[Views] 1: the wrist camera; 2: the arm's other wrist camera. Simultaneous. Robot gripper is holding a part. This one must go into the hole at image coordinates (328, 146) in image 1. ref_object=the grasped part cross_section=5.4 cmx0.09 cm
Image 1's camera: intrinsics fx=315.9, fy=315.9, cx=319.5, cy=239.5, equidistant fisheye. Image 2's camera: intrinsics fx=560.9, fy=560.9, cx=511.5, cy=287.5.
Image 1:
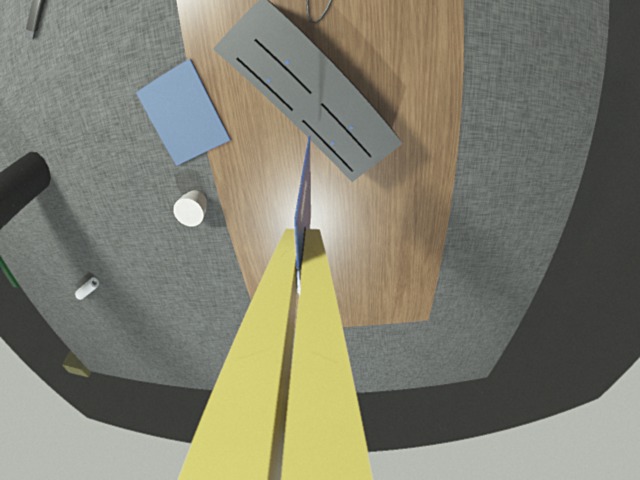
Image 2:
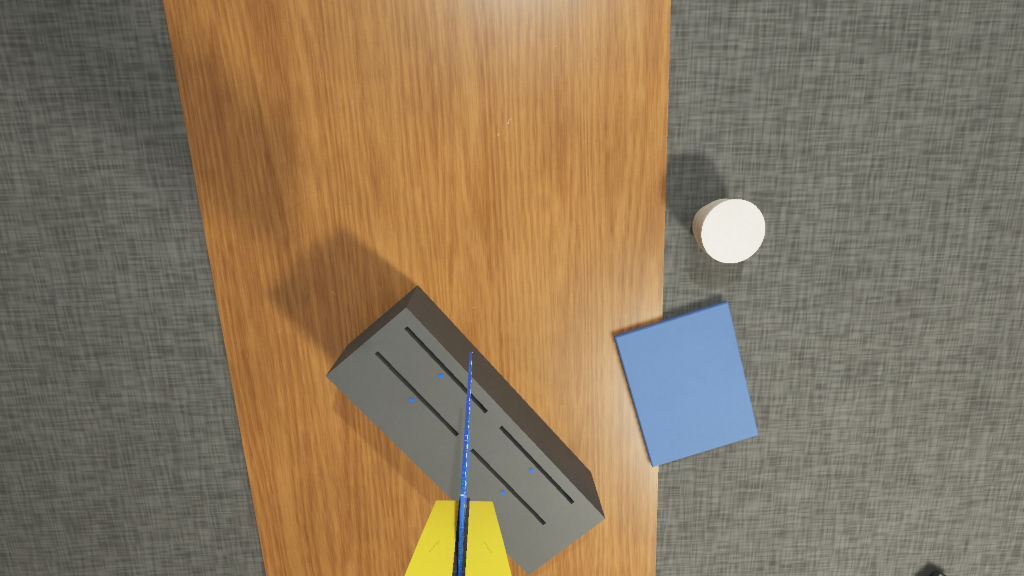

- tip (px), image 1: [310, 178]
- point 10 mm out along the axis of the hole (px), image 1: [328, 151]
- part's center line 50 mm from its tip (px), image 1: [304, 225]
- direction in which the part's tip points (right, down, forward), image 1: [0.02, -0.60, 0.80]
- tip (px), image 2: [468, 420]
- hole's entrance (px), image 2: [447, 370]
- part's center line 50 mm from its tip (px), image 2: [464, 503]
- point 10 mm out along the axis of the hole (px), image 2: [445, 379]
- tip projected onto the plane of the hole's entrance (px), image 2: [472, 367]
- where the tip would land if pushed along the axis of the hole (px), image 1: [312, 149]
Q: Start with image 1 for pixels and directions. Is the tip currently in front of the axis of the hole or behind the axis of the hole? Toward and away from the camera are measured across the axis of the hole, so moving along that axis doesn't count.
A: behind
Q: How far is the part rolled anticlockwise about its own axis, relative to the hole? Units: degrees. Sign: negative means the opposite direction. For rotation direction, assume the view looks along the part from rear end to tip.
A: -43
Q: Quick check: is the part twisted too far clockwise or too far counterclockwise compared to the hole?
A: clockwise
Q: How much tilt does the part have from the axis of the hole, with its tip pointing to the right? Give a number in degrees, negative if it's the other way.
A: 1
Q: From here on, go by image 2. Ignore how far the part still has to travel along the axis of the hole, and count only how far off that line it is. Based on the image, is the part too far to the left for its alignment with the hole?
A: No
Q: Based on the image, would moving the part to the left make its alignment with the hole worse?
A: No
